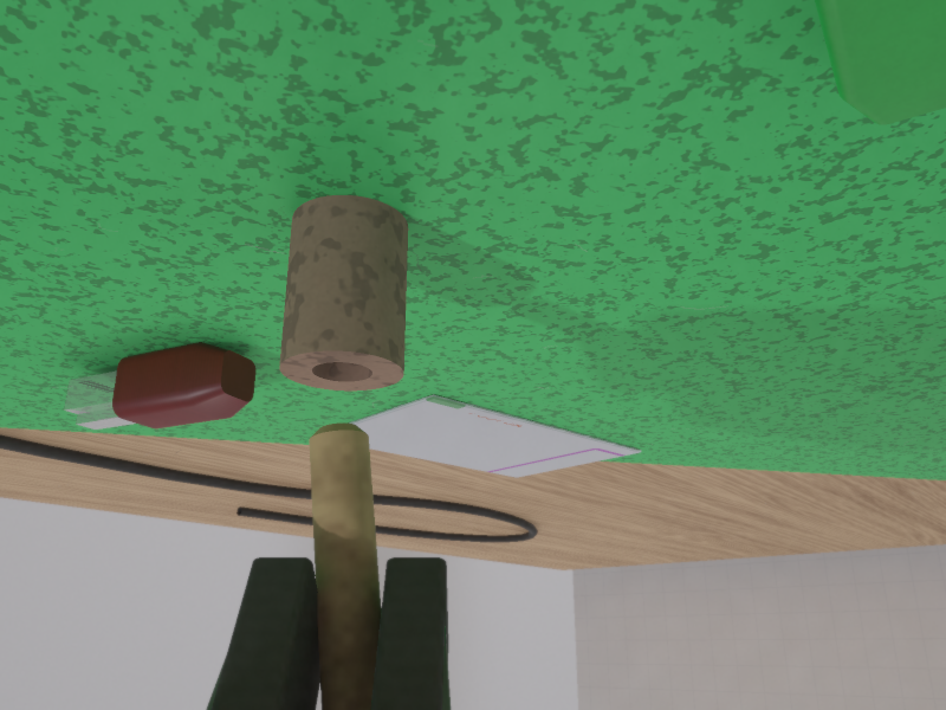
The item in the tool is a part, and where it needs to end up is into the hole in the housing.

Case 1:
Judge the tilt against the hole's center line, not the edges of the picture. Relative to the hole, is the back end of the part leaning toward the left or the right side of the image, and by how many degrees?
Toward the right side, 6 degrees
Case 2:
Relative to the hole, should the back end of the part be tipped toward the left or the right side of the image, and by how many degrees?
Toward the left side, 6 degrees
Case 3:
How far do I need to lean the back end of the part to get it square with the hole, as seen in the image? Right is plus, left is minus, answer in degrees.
-6°
